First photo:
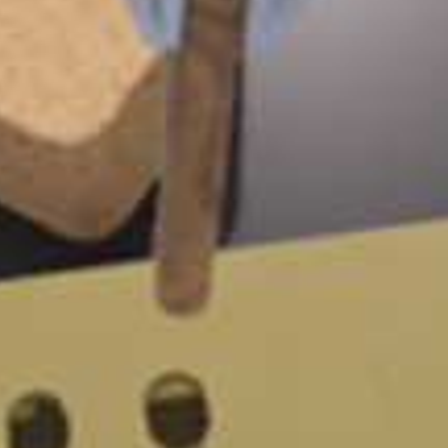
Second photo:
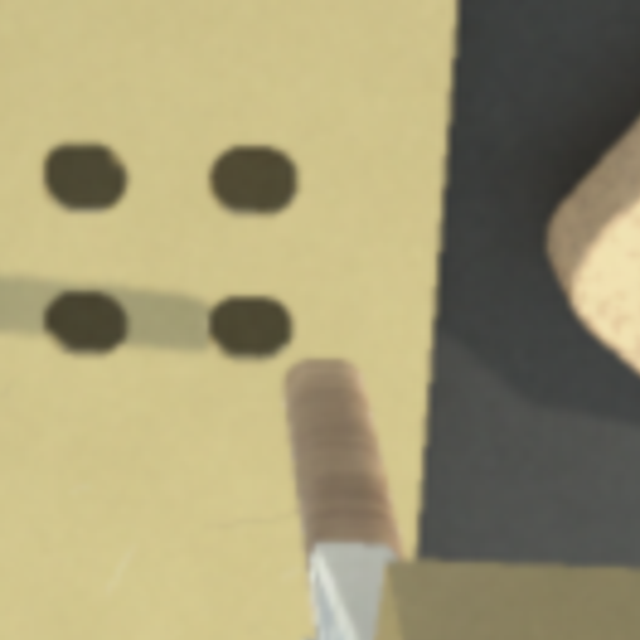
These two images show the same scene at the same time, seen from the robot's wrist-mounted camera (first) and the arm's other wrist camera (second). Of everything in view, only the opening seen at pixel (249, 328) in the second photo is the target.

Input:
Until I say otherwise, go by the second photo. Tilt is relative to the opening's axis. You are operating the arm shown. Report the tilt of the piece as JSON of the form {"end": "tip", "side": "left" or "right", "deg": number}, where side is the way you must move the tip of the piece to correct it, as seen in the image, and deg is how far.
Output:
{"end": "tip", "side": "right", "deg": 6.7}

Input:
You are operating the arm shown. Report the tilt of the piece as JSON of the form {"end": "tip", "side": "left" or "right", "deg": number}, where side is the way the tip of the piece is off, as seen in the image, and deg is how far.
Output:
{"end": "tip", "side": "left", "deg": 6.7}

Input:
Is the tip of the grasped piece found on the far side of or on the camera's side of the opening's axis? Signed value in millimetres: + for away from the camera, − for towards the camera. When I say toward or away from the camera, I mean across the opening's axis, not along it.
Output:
+1.9

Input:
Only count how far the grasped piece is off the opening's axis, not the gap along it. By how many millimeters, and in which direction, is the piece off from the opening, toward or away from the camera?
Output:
1.9 mm away from the camera

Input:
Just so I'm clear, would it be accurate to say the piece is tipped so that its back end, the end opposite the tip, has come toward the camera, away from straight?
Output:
No

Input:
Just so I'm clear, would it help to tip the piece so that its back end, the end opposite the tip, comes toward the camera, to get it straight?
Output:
Yes

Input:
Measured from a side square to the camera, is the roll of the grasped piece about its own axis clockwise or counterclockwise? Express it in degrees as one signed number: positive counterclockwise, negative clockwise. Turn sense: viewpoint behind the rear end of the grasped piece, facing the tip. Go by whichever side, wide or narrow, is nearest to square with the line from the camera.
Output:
-14.9

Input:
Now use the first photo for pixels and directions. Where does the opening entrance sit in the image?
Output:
(176,411)

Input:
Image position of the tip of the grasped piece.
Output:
(181,286)

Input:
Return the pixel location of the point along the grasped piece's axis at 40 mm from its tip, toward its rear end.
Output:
(204,36)

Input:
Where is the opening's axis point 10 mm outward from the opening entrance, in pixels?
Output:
(169,369)

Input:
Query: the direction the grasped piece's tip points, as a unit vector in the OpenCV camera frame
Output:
[0.00, 0.78, 0.62]

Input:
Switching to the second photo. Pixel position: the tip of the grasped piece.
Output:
(323,386)

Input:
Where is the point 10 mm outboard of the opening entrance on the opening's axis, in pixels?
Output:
(244,352)

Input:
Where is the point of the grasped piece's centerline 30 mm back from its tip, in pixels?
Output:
(349,529)

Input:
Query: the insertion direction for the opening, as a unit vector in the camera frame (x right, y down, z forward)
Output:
[0.12, -0.42, 0.90]

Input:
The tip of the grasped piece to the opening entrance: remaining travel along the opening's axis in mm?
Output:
12.5 mm

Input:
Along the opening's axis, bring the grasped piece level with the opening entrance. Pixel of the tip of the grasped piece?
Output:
(325,353)

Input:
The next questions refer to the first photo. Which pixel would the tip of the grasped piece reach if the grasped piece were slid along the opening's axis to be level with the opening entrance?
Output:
(189,341)

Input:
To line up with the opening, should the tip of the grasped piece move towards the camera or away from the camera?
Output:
towards

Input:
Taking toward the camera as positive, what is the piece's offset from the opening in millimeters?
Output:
-8.8 mm
